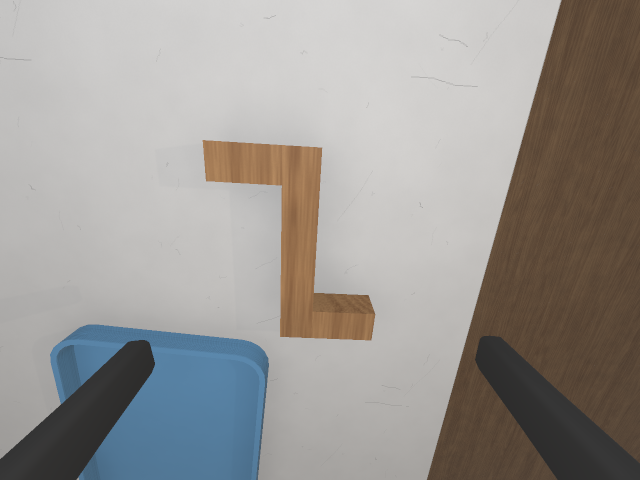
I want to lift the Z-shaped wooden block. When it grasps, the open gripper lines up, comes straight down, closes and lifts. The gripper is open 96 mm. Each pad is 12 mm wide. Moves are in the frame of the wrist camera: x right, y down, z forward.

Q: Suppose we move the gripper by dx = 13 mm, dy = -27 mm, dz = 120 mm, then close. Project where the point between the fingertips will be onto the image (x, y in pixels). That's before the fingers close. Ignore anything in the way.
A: [335, 247]

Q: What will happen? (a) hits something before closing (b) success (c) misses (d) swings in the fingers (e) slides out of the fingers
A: b
